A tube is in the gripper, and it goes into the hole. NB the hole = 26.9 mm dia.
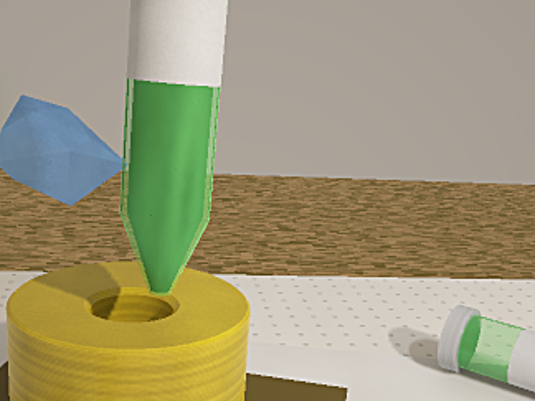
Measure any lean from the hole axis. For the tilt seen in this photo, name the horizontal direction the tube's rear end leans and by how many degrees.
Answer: Right, 2°
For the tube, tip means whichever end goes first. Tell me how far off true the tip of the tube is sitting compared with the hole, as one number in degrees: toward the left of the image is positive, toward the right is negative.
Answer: 2°
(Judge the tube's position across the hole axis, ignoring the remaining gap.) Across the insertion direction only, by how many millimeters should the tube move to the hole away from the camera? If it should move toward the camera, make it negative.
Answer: +19 mm
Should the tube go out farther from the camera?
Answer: Yes
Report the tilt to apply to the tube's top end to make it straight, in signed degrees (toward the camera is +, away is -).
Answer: +3°
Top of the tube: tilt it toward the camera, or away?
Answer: Toward
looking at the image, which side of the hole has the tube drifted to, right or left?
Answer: right
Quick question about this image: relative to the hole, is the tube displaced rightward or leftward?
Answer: It's displaced rightward.
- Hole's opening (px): [132, 303]
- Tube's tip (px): [159, 292]
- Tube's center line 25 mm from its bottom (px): [165, 210]
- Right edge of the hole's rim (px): [173, 304]
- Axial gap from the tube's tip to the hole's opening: 11 mm
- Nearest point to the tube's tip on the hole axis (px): [132, 271]
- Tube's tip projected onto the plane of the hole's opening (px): [158, 327]
